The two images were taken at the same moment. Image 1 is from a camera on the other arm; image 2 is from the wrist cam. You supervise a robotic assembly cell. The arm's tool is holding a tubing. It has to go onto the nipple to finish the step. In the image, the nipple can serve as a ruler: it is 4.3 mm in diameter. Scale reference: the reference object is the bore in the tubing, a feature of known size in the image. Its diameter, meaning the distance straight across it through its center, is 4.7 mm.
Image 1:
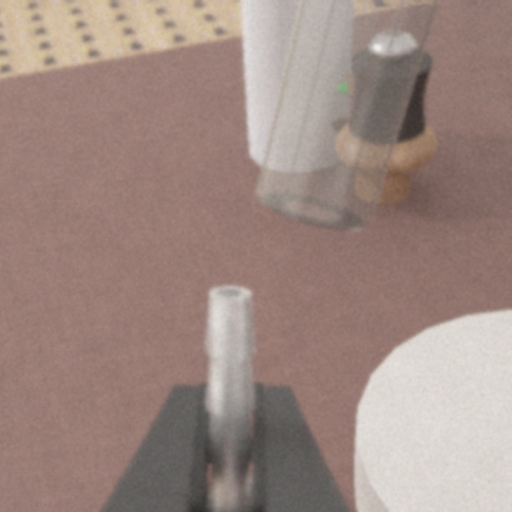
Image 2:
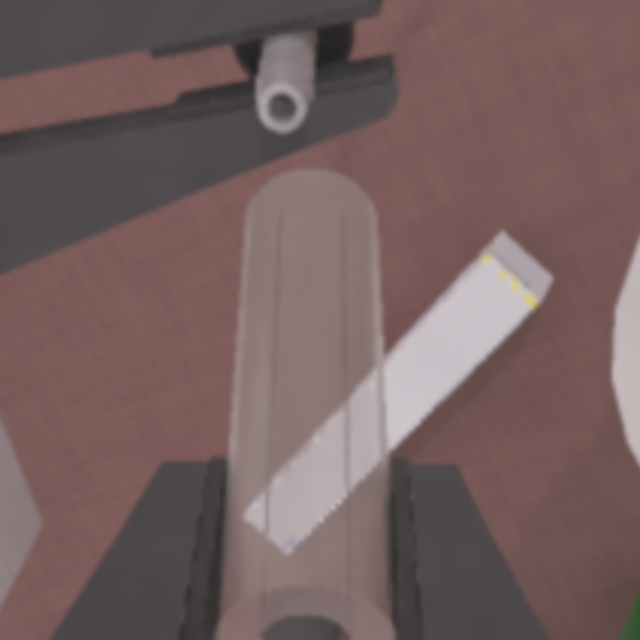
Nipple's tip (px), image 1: (230, 293)
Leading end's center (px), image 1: (312, 210)
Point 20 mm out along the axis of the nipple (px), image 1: (230, 12)
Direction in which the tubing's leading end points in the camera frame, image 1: [-0.22, 0.85, 0.49]
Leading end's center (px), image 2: (311, 224)
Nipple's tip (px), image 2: (281, 108)
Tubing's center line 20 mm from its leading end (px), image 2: (309, 417)
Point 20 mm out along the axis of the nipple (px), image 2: (268, 211)
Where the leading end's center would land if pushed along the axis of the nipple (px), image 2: (313, 192)
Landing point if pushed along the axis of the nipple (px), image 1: (308, 290)

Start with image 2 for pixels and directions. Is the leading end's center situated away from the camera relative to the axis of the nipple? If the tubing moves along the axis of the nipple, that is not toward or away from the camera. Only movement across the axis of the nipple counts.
Yes

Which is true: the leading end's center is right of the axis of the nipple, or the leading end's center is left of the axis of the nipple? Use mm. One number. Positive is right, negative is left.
3

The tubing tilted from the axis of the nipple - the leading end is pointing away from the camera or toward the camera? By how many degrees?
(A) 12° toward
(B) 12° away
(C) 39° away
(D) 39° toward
A

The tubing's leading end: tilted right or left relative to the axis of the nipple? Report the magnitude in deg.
2° left

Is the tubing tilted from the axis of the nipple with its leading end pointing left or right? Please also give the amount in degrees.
2° left
